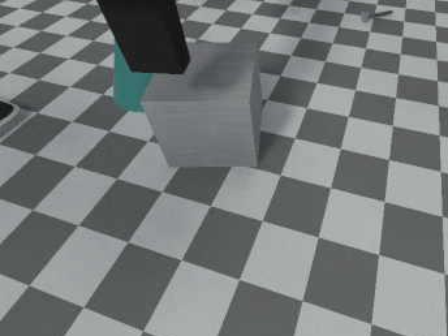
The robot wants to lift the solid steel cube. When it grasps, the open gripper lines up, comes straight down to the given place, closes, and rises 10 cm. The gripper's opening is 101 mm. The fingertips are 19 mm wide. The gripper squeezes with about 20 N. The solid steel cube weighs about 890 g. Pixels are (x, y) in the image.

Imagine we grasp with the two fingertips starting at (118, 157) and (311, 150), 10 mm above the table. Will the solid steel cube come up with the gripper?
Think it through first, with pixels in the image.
Way in: clear.
The fingers overlap it by 38 mm from their tips.
Width at the pads: 48 mm
Once gripped, the pads press on it head-on.
Weight: about 890 g
Center of mass: (213, 104), 22 mm horizontally from the middle of where it's gripped
The pads can hold that.
Answer: Yes.
